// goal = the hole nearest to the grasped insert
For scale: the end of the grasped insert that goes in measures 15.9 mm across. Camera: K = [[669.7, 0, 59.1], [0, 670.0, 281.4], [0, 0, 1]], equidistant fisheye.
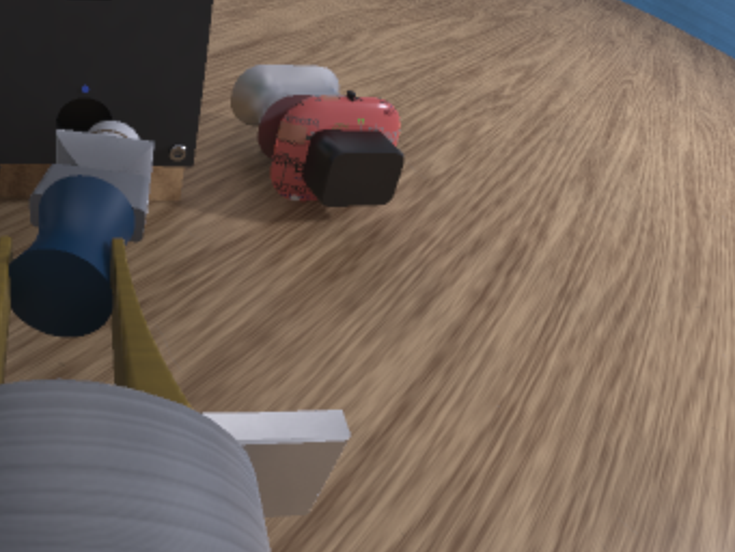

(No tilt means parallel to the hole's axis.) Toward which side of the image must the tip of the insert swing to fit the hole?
Left

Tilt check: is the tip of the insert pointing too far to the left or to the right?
right

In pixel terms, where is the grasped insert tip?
x=113, y=145

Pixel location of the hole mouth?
x=84, y=123

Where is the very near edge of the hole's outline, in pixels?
x=81, y=97

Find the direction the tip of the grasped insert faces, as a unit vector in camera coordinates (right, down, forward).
[0.24, -0.62, 0.75]

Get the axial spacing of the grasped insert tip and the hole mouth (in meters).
0.014

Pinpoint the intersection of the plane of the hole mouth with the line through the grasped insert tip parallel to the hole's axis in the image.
x=110, y=123
